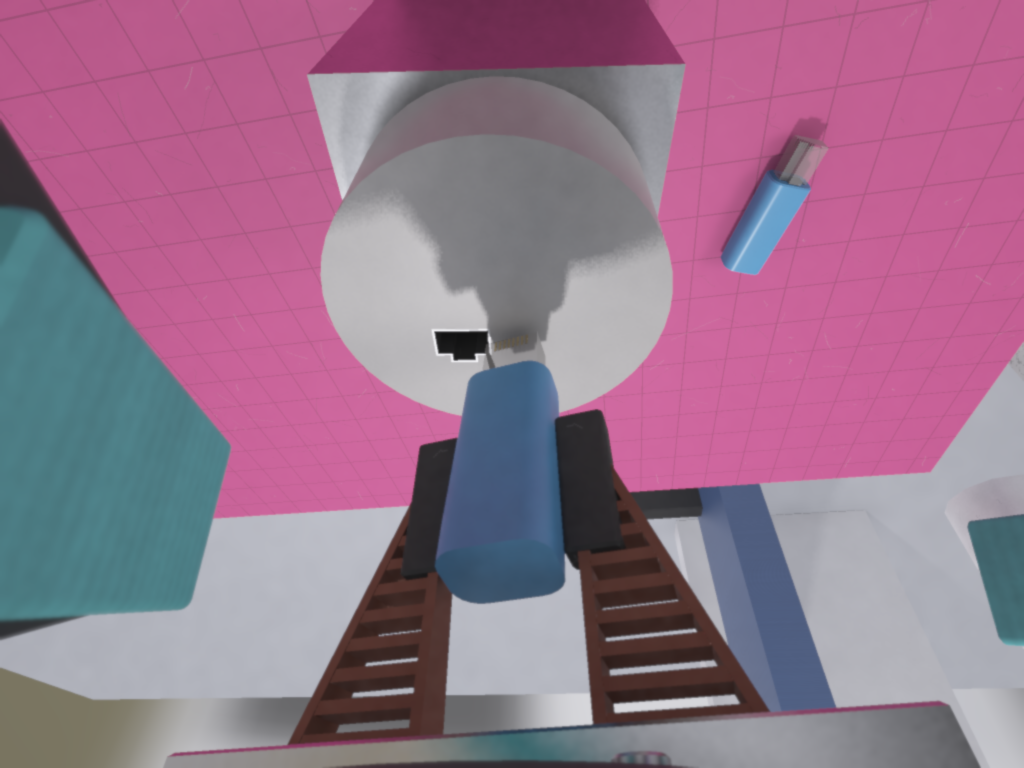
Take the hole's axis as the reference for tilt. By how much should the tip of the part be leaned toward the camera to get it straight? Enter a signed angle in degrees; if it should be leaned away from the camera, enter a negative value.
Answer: 9°
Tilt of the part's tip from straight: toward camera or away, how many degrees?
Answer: Away, 9°
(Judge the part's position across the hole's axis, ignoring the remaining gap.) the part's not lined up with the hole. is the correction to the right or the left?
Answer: to the left
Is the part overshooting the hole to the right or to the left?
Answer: right
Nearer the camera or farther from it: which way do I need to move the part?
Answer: Farther from it.
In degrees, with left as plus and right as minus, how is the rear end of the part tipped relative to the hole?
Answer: +2°
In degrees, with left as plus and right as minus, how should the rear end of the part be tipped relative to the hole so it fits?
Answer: -2°
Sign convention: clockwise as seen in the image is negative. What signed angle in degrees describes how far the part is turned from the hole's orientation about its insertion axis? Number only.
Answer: 16
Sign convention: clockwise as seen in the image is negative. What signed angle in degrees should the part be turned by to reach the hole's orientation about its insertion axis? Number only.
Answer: -16
